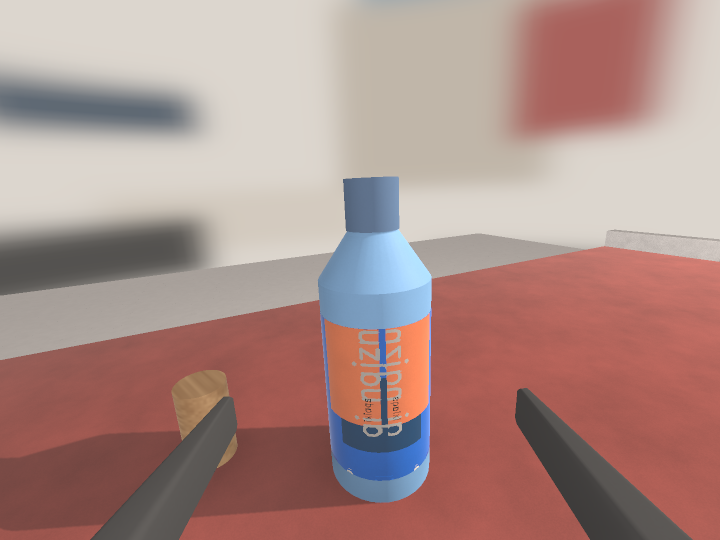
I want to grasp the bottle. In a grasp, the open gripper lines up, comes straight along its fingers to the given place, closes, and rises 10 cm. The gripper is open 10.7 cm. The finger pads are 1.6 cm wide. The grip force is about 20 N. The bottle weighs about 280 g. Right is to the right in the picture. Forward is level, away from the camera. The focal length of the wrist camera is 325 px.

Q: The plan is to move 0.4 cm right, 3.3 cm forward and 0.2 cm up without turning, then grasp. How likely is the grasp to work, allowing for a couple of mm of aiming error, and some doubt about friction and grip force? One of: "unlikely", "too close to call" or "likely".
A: unlikely
